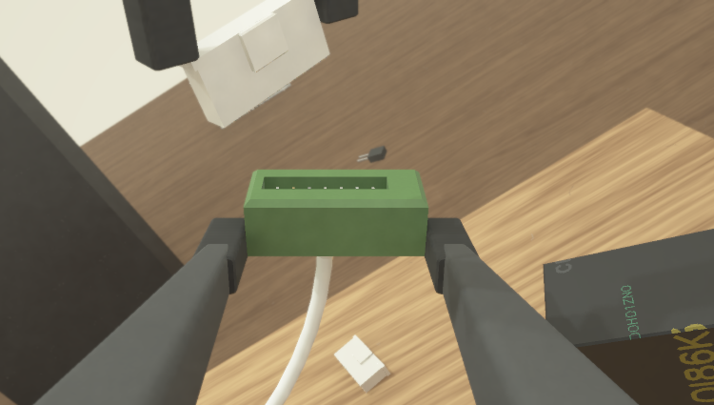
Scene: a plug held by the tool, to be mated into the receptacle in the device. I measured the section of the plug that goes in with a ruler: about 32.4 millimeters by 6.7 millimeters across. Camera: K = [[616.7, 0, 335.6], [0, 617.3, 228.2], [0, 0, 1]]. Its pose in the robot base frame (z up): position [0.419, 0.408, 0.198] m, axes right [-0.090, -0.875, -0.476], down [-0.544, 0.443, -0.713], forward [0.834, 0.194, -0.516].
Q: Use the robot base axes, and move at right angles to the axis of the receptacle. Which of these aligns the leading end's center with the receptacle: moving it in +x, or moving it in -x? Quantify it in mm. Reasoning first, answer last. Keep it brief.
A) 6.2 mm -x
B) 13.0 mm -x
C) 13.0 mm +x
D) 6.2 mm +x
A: Move right ≈ 12.5 mm, along [-0.03, -0.88, -0.48]
Move away from the camera ≈ 6.6 mm, along [1.00, 0.00, -0.05]
x: 12.5 × -0.03 + 6.6 × 1.0 = 6.2 mm
Final answer: D

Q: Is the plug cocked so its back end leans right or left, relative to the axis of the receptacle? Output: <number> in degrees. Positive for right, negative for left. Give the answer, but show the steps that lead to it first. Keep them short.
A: Leading end at (271, 87)
10 mm back along its center line: (256, 47)
If it were straight, that would be at (268, 43)
The difference has a component of 12.6 px left
At about 4.57 px/mm, that's 12.6 / 4.57 = 2.8 mm
Its back end leans asin(2.8 / 10) = 16° that way, so its leading end points right
Final answer: -16

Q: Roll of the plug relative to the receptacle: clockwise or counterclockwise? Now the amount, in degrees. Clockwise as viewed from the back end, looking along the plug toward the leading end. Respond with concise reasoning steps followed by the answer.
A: Across its leading end, its midline runs from (216, 125) to (321, 53)
Matched to the receptacle, that would run from (205, 105) to (339, 69)
So it's rolled about 42° counterclockwise
Final answer: Counterclockwise, 42 deg

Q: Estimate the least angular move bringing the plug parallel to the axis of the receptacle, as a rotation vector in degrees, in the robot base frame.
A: [16, 8, 4]

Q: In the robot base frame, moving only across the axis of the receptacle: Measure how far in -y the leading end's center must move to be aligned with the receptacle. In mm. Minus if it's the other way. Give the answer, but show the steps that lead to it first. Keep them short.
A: Move right ≈ 12.5 mm, along [-0.03, -0.88, -0.48]
Move away from the camera ≈ 6.6 mm, along [1.00, 0.00, -0.05]
y: 12.5 × -0.88 + 6.6 × 0.0 = -11.0 mm
Final answer: 11.0

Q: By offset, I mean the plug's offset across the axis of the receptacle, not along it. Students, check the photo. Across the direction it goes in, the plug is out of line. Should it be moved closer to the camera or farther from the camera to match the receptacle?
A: Farther

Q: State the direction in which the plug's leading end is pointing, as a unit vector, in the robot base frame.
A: [0.11, 0.21, -0.97]

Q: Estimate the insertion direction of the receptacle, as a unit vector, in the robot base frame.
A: [-0.05, 0.48, -0.88]

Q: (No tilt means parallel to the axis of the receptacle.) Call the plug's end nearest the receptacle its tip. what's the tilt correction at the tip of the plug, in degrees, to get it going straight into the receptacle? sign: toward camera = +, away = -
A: +10°

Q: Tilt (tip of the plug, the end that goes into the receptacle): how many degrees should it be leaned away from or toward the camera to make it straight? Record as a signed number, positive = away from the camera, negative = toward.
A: -10°
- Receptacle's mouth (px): (325, 182)
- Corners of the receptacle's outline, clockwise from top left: (264, 176), (386, 176), (388, 189), (261, 189)
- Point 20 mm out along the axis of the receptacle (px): (324, 109)
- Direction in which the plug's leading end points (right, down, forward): [0.27, 0.72, 0.64]
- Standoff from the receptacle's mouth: 27.8 mm
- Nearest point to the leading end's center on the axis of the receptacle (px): (324, 78)
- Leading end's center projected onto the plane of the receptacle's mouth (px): (277, 195)
